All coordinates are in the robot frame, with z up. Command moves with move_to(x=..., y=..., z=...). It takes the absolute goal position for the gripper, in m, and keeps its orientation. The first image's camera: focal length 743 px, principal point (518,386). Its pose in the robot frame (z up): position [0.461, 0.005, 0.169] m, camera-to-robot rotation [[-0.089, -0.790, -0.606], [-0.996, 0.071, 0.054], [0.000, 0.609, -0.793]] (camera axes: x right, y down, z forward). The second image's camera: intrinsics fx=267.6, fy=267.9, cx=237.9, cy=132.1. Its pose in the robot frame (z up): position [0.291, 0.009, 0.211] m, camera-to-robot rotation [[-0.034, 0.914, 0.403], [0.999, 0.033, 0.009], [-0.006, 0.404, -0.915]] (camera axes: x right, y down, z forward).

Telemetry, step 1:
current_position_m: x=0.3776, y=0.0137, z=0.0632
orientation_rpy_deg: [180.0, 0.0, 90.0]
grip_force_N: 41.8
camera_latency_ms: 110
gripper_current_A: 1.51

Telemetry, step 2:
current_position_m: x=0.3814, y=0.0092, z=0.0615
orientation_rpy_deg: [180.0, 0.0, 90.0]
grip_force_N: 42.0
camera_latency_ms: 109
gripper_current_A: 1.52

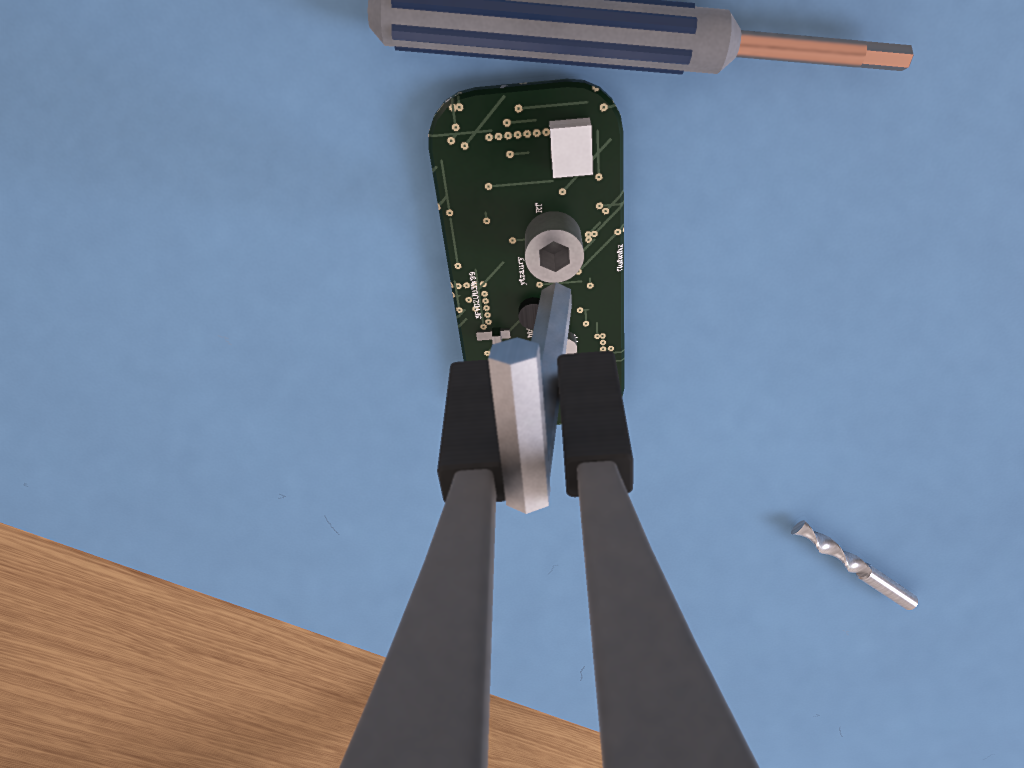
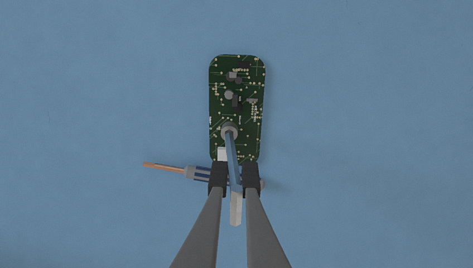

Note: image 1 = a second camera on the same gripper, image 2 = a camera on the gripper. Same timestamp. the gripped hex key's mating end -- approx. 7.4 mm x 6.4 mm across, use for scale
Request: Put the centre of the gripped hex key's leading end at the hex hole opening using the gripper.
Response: move_to(x=0.3848, y=0.0091, z=0.0493)
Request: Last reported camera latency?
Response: 109 ms
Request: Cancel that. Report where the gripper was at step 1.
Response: x=0.3776, y=0.0137, z=0.0632
